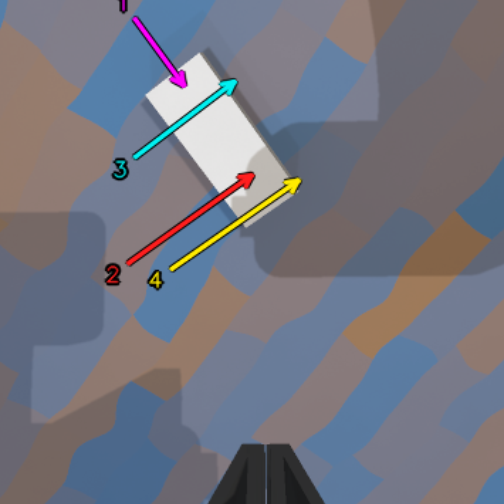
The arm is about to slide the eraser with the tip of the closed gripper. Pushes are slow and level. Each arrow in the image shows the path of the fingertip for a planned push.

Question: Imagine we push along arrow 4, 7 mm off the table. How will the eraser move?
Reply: It slides, and turns counterclockwise by about 45° (seen from above).
